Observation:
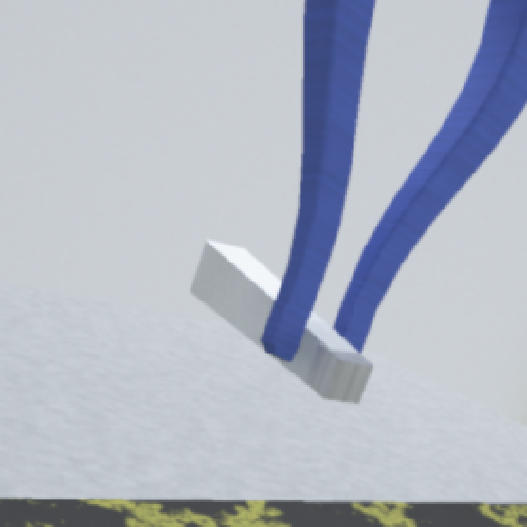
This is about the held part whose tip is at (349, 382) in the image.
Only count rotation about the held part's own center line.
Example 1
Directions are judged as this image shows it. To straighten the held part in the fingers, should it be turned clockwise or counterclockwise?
Clockwise
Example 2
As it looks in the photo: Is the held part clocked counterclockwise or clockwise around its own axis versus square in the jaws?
Counterclockwise
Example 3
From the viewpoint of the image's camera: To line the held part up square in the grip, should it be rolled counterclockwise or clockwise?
Clockwise
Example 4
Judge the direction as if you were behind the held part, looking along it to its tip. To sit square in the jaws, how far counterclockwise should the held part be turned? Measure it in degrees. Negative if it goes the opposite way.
+12
